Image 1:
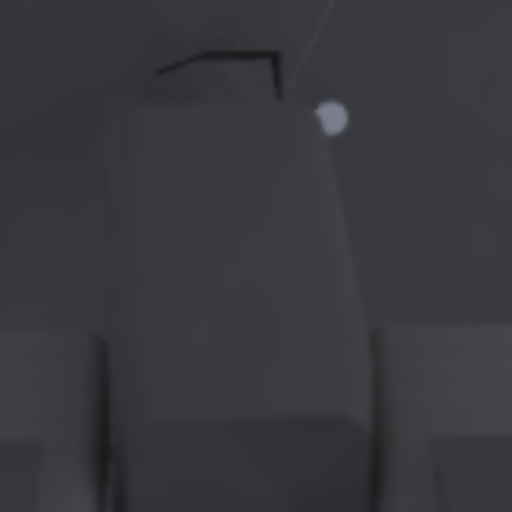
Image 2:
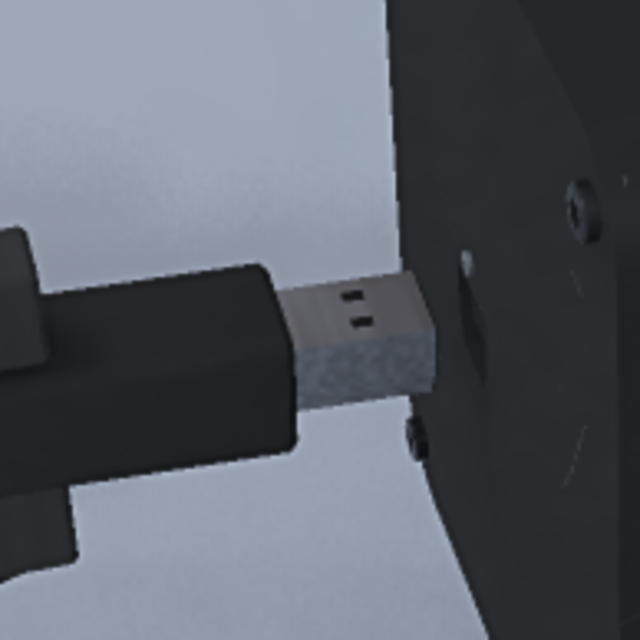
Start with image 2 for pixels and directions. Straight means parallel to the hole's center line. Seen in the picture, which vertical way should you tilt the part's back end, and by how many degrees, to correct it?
Down, 3°

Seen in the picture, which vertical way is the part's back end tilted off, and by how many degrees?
Up, 3°

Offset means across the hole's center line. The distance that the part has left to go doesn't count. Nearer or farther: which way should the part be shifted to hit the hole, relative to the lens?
Nearer
